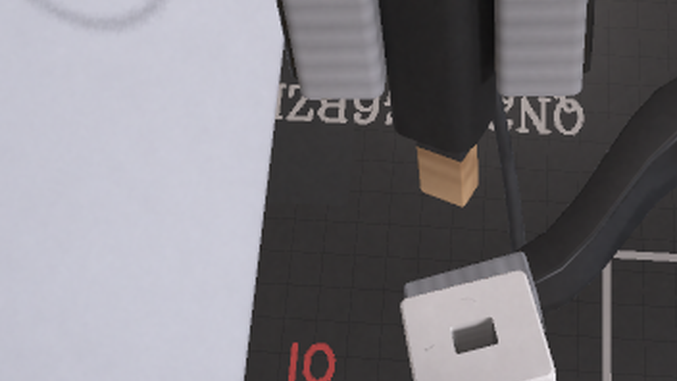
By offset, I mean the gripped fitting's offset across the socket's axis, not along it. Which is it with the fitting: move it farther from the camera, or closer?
Move it closer to the camera, 2 mm.
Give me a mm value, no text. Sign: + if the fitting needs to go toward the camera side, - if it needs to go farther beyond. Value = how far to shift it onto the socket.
2
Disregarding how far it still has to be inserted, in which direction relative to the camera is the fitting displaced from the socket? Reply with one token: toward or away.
away
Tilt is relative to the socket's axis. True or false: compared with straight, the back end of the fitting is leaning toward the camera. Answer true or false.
false
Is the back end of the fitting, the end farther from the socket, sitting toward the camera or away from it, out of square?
Away from it
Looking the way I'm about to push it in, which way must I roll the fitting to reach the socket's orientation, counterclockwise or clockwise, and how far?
Counterclockwise, 38.6°.
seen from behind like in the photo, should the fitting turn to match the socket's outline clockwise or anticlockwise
anticlockwise
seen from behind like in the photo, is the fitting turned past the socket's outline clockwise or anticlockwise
clockwise
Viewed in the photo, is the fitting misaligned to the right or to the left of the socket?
Right
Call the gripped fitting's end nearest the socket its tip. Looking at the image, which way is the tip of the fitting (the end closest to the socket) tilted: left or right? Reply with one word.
left
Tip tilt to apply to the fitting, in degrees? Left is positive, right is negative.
-5.8°
